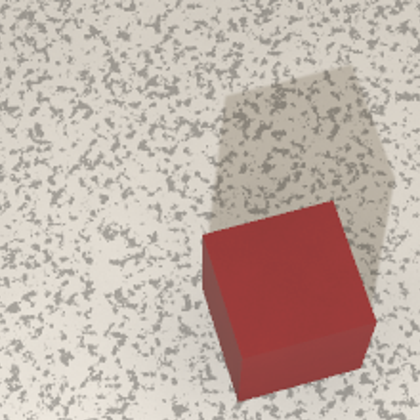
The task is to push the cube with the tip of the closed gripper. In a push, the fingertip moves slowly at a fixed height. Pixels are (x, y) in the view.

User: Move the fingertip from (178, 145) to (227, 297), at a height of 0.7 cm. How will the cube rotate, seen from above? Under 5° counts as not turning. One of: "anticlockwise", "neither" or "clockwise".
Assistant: anticlockwise

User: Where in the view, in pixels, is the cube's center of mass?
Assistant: (284, 303)

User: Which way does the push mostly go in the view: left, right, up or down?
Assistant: down
